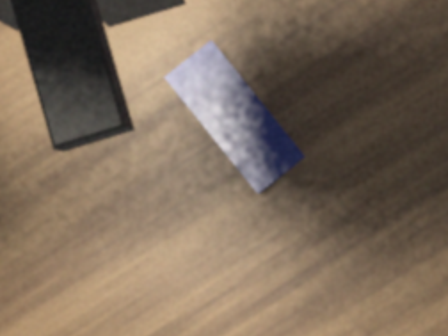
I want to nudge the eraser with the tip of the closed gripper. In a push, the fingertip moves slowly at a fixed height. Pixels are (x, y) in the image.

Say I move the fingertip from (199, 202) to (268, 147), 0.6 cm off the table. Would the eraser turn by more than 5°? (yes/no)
yes
